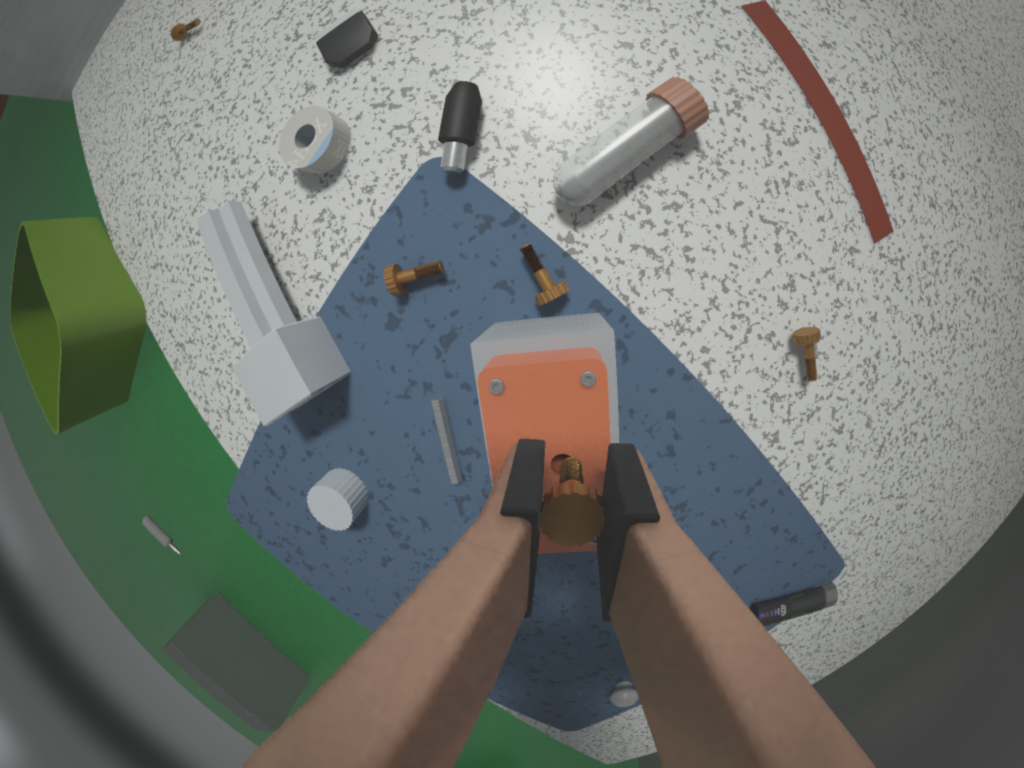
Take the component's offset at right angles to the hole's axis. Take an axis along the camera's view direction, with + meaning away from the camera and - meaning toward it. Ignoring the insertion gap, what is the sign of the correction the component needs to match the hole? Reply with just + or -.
+
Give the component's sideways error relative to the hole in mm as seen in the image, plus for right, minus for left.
+2.4 mm
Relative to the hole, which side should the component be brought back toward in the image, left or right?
Left
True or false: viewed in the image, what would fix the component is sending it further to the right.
False
